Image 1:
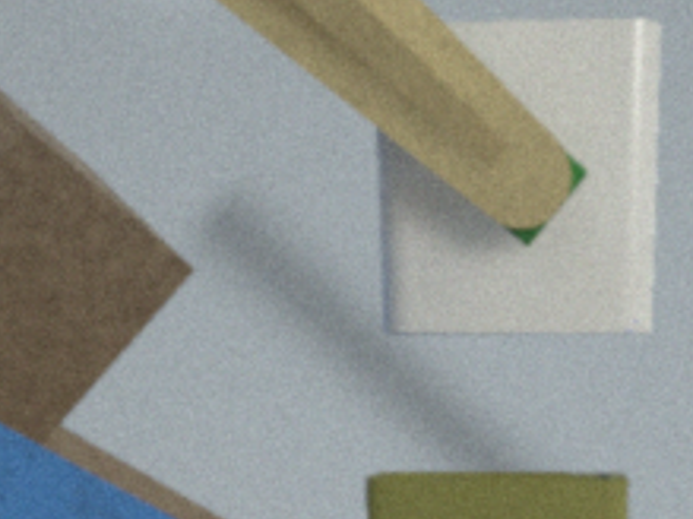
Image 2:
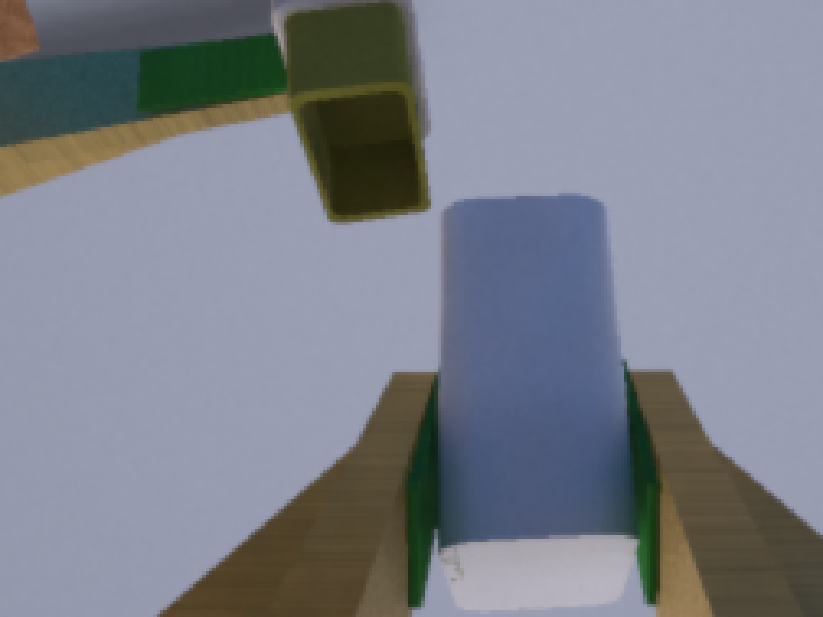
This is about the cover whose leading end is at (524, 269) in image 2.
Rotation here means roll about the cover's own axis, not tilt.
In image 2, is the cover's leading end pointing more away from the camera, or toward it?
away
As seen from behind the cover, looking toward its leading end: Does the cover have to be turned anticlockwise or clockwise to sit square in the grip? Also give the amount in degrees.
0°
